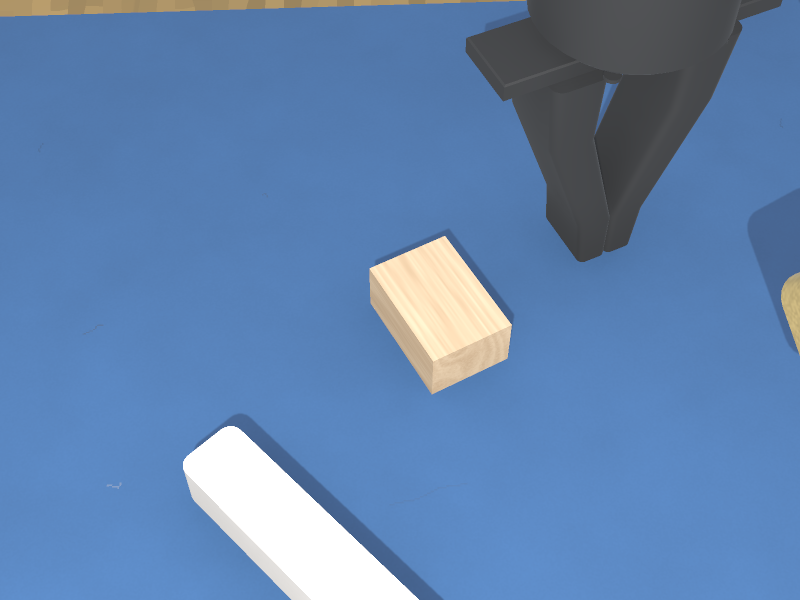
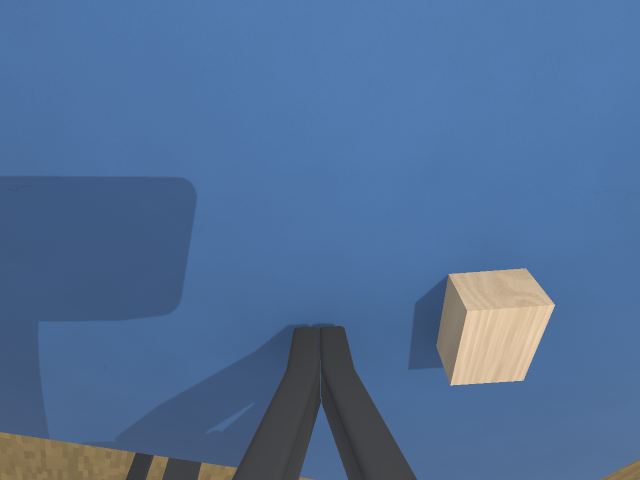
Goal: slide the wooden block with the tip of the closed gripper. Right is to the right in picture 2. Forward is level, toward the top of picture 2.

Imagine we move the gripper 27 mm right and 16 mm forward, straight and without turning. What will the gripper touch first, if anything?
Nothing
